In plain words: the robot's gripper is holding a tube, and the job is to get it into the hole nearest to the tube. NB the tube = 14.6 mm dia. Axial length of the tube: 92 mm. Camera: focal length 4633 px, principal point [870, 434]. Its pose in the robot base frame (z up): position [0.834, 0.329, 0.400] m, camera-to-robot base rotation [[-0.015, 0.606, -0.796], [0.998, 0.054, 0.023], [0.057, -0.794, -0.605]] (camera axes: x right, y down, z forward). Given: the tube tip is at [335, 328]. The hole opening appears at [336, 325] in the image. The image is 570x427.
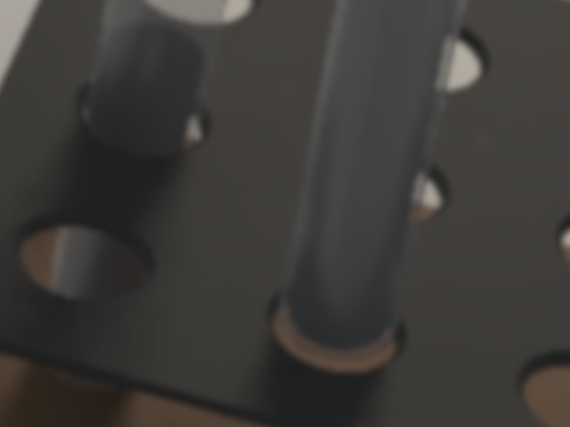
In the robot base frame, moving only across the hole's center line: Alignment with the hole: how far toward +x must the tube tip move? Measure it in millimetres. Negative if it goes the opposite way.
-1.1
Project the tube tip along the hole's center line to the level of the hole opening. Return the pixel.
[334, 330]
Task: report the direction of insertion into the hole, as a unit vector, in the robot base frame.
[-0.02, -0.21, -0.98]
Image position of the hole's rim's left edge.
[276, 310]
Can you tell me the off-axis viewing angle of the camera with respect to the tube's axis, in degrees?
53°
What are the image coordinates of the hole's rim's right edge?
[396, 341]
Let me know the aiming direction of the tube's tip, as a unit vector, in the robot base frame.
[0.00, -0.17, -0.99]
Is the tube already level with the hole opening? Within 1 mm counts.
yes
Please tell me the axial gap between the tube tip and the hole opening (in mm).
0.4 mm
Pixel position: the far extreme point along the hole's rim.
[345, 289]
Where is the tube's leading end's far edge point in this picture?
[343, 297]
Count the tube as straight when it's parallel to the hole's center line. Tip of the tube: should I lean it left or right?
Left.
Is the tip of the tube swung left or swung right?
It's swung right.
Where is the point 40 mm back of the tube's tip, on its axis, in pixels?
[388, 62]
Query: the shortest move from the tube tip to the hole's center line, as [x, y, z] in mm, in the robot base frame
[-1.1, 0.1, 0.0]
